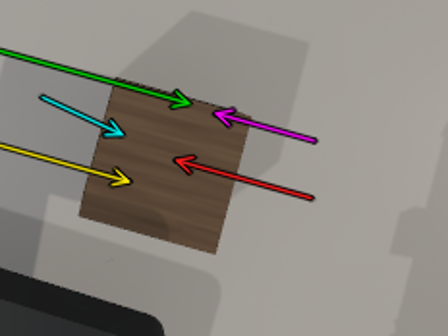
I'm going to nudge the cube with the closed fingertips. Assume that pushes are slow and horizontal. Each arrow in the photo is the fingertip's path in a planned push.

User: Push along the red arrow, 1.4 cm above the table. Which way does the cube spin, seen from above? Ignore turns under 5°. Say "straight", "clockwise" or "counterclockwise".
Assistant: straight
